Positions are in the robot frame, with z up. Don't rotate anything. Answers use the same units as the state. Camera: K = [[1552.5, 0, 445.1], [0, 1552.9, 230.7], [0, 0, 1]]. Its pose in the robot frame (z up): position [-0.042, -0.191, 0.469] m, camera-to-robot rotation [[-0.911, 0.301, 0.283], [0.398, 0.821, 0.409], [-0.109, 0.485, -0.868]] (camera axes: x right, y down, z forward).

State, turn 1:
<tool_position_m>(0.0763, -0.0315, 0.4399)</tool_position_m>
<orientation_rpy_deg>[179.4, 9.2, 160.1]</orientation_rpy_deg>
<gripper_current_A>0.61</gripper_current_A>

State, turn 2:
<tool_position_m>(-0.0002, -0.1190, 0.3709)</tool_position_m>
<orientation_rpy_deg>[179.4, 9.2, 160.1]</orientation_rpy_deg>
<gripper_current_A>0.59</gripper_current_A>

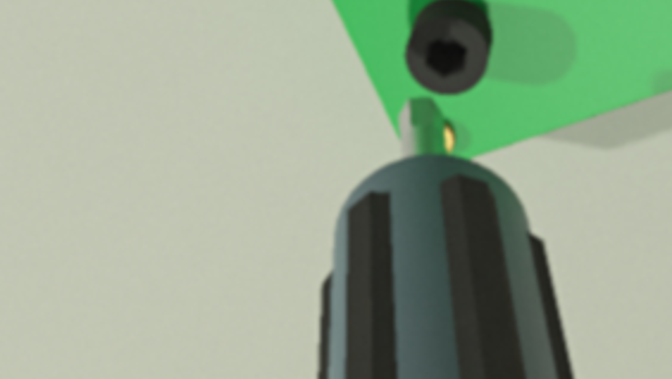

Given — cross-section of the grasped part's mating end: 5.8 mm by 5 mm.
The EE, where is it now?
(-0.0002, -0.1190, 0.3709)
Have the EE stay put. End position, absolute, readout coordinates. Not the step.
(-0.0002, -0.1190, 0.3709)
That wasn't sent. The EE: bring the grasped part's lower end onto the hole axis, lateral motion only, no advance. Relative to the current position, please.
(-0.0028, -0.0016, 0.0000)
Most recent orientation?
[179.4, 9.2, 160.1]
